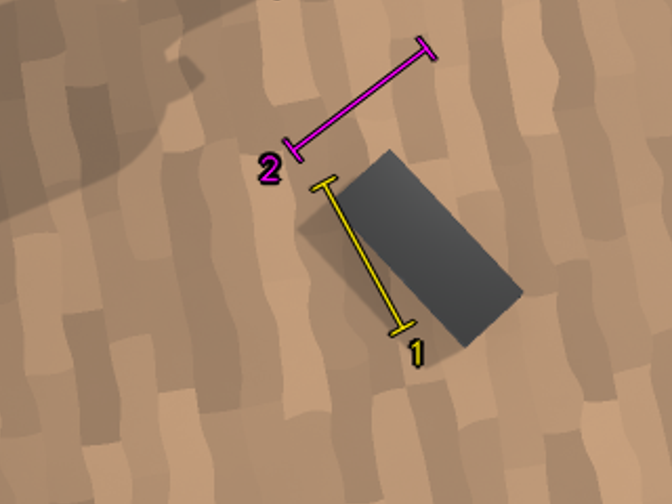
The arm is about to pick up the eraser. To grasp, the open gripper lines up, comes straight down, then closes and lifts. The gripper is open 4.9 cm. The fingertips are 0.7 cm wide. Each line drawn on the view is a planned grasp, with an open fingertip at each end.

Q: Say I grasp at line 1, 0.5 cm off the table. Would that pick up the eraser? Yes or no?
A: No
